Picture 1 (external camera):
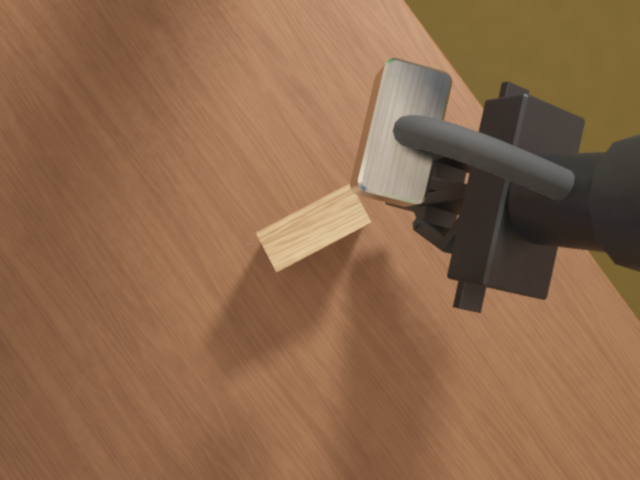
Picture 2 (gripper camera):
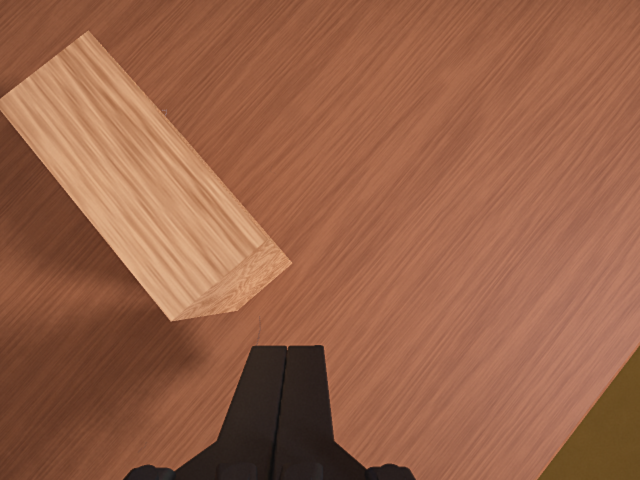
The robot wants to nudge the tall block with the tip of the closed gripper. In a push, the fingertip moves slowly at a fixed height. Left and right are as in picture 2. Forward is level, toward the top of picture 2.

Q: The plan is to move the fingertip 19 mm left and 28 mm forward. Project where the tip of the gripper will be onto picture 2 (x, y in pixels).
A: (219, 276)

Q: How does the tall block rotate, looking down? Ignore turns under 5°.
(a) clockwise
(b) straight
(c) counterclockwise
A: b

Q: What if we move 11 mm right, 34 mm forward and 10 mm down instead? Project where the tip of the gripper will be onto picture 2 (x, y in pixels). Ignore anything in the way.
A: (331, 259)

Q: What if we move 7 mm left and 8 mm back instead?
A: (261, 413)

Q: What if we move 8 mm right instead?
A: (319, 383)

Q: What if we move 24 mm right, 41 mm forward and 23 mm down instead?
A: (368, 238)
